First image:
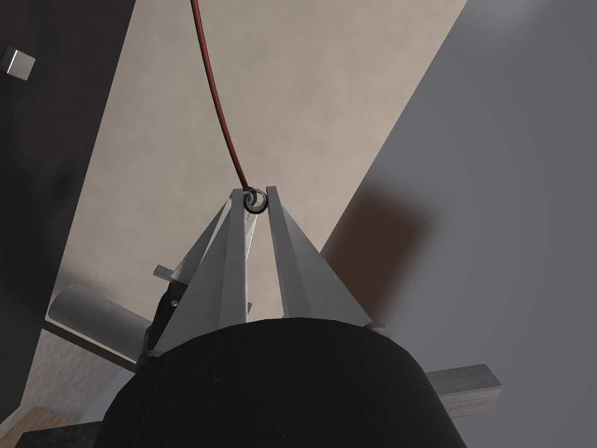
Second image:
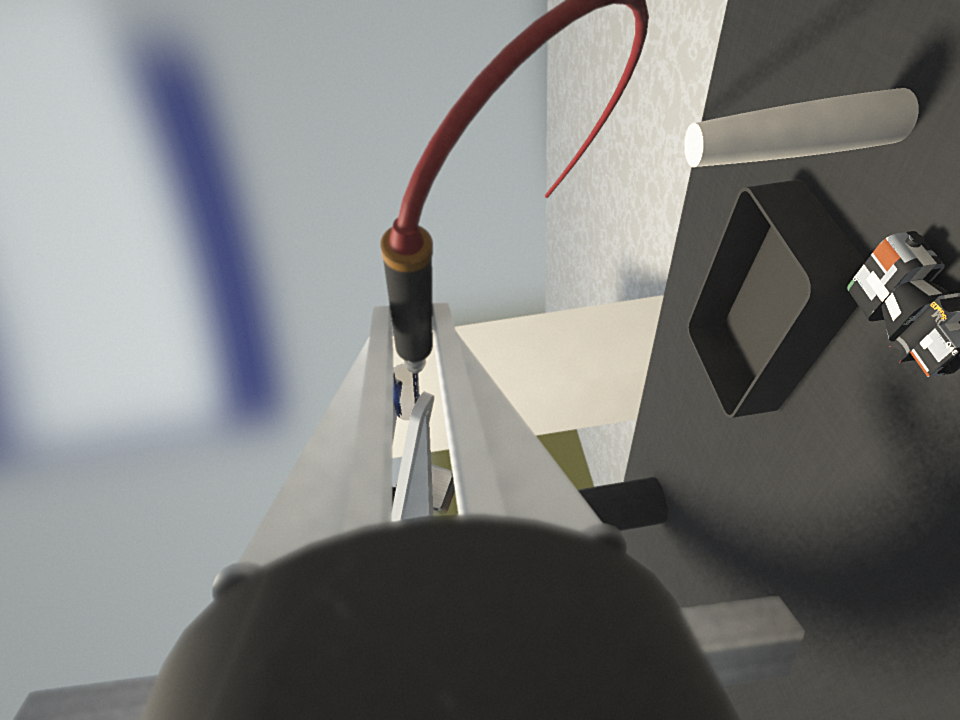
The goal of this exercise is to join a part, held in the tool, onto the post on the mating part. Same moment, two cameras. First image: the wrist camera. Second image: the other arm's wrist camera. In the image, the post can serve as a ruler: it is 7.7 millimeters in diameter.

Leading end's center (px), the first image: (255, 198)
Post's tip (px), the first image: (246, 198)
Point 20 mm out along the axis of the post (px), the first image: (245, 199)
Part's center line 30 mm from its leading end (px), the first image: (255, 201)
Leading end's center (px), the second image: (404, 375)
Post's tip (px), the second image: (415, 365)
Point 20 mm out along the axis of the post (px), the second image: (417, 388)
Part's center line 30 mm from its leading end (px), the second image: (407, 406)
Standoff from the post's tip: 12.7 mm
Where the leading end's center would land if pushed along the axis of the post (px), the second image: (402, 360)
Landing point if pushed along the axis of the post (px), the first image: (255, 198)
